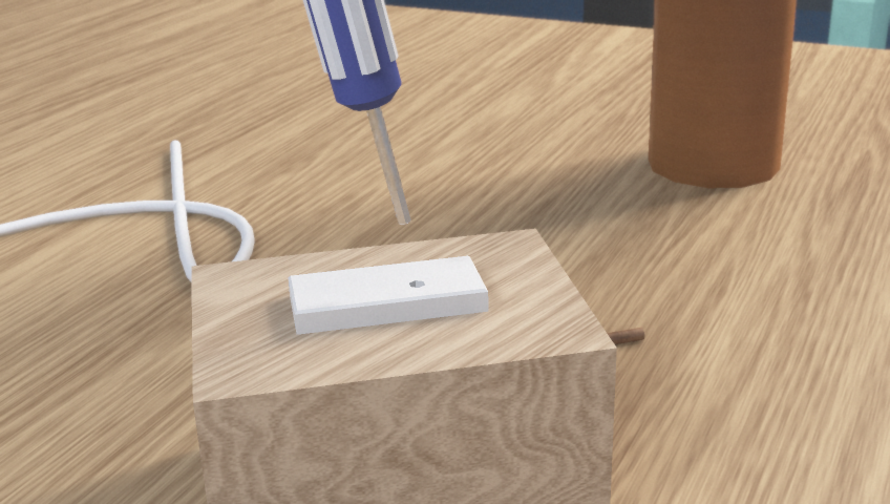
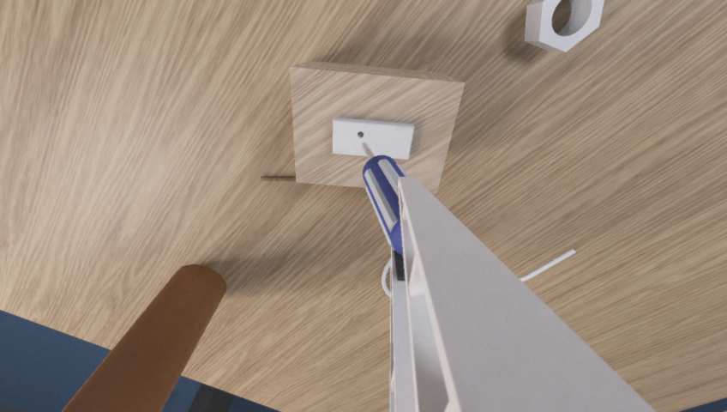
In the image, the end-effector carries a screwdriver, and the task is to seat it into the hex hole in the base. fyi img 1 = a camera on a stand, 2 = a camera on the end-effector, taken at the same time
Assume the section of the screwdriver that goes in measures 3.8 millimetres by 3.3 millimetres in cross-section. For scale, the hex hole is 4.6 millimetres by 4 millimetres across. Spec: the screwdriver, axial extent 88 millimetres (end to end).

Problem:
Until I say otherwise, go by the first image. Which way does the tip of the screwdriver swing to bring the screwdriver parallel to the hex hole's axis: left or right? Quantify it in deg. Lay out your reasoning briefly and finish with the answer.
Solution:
Tip at (404, 221)
50 mm back along its center line: (354, 41)
If it were straight, that would be at (396, 33)
The difference has a component of 41.7 px left
At about 4.13 px/mm, that's 41.7 / 4.13 = 10.1 mm
Its rear end leans asin(10.1 / 50) = 12° that way, so its tip points right
Final answer: 12 degrees left

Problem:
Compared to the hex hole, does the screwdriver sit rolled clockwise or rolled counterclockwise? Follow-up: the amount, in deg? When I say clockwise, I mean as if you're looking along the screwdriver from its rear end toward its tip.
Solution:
Hard to tell from this view: somewhere between 27 degrees clockwise and 7 degrees counterclockwise. I'd look again from closer, or from another side.

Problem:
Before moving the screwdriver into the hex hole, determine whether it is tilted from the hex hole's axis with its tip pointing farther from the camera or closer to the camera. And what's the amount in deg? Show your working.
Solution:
If it were straight, the screwdriver would be seen about 66° from end-on
It's seen about 65° from end-on
Its rear end leans 66 - 65 = 1° closer to the camera, so its tip points farther from the camera
Final answer: 1 degree farther
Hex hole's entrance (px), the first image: (417, 284)
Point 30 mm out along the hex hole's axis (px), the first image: (412, 180)
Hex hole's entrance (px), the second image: (360, 134)
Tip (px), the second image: (364, 144)
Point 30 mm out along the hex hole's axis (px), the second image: (359, 151)
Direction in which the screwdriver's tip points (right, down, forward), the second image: [-0.20, -0.53, 0.83]
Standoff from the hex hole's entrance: 18.4 mm
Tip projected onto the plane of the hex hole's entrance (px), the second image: (364, 135)
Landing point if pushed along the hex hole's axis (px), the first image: (407, 284)

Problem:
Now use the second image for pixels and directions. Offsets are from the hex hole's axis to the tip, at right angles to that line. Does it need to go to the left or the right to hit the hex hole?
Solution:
left

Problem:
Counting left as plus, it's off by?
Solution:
-2.5 mm
